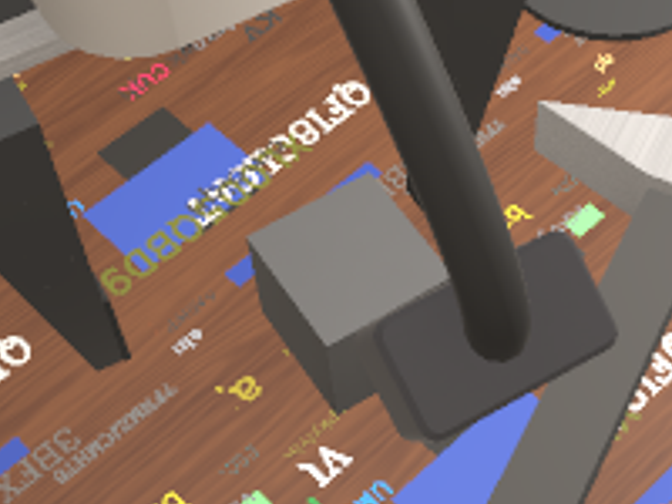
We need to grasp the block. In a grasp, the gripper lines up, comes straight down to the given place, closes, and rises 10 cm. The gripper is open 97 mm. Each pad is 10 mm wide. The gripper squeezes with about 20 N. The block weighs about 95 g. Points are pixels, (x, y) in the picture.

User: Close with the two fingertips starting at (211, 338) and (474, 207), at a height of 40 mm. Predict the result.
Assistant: It's held firmly, and lifts cleanly.
